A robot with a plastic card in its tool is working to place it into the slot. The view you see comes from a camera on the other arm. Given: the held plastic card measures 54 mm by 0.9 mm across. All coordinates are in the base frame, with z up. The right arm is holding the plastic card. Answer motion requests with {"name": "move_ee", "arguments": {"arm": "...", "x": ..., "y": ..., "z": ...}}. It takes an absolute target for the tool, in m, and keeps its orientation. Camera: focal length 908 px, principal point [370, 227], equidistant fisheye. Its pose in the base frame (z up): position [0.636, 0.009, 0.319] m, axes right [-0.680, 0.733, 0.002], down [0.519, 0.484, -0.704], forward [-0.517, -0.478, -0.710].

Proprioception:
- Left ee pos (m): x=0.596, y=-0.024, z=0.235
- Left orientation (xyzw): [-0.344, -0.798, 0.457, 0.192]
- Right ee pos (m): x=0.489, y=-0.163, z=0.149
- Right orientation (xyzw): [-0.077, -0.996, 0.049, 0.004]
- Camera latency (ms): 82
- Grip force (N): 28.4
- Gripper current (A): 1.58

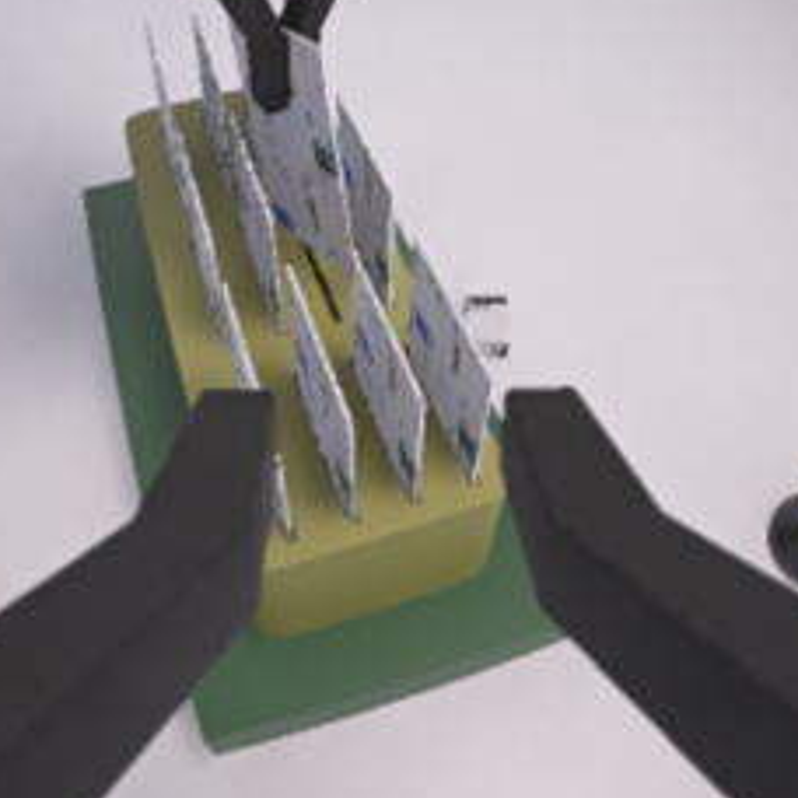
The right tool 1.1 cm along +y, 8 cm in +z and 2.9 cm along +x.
{"name": "move_ee", "arguments": {"arm": "right", "x": 0.518, "y": -0.152, "z": 0.229}}
